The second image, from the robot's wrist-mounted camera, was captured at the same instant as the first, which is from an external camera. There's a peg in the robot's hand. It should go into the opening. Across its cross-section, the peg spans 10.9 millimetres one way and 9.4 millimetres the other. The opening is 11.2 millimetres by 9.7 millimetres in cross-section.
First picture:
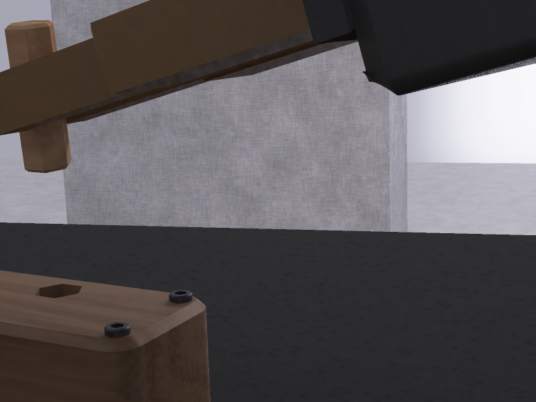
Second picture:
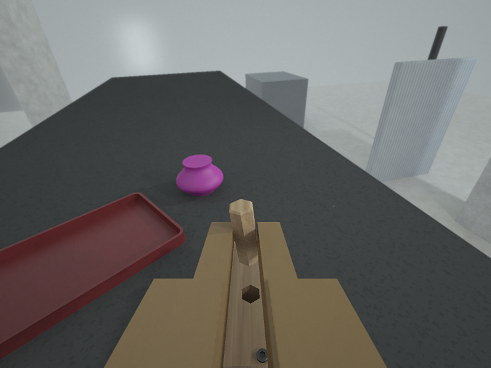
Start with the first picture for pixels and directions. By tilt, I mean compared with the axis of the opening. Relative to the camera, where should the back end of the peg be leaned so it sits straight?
Away from the camera
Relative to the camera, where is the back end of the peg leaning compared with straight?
Toward the camera
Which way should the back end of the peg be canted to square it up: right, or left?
It should be canted right.
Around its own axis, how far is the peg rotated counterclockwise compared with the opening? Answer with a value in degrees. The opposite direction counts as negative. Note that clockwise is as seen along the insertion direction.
0
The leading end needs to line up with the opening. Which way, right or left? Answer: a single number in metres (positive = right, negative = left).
0.0001
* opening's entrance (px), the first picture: (58, 290)
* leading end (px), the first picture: (48, 167)
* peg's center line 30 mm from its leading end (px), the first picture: (30, 31)
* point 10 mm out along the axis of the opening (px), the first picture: (55, 248)
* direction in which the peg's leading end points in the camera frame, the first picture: [0.07, 0.95, 0.29]
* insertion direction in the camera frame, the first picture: [0.03, 0.98, 0.21]
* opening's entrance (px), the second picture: (250, 293)
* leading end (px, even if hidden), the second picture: (249, 258)
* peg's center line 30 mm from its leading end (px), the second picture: (241, 209)
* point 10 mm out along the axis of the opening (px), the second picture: (250, 282)
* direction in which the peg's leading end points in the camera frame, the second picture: [0.12, 0.84, 0.53]
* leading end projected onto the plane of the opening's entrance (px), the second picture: (250, 293)
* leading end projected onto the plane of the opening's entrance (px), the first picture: (58, 290)
